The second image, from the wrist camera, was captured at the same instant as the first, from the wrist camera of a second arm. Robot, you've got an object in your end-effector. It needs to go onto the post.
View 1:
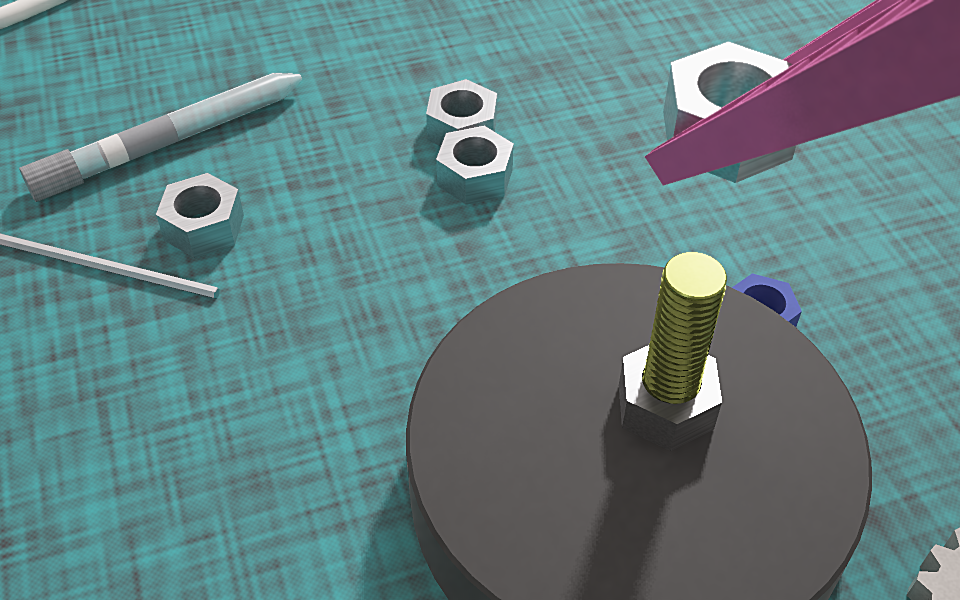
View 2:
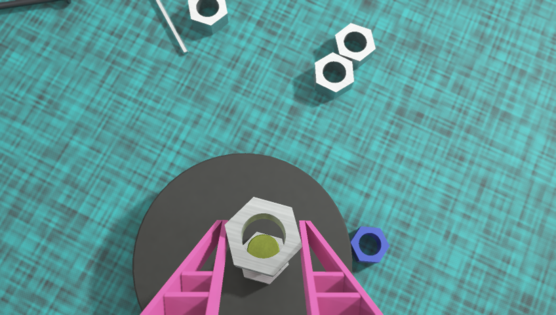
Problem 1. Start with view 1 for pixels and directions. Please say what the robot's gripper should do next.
It's lined up and straight, so slide it straight on.

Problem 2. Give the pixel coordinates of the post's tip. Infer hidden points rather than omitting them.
x=695, y=274

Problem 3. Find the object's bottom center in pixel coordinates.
x=726, y=136

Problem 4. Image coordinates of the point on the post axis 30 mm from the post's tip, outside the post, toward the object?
x=723, y=150

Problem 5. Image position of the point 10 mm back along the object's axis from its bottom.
x=737, y=86

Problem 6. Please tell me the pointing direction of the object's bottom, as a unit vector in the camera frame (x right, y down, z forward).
[0.00, 0.65, 0.76]

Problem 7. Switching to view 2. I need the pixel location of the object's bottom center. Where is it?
x=263, y=239

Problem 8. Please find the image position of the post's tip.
x=263, y=250

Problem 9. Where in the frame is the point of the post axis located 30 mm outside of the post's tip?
x=263, y=241

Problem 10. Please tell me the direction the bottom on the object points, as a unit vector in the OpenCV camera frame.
[-0.03, 0.27, 0.96]

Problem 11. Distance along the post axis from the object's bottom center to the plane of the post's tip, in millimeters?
32.9 mm

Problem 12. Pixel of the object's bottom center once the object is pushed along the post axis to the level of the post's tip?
x=263, y=250

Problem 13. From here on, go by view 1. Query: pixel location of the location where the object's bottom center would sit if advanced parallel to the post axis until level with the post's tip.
x=695, y=273
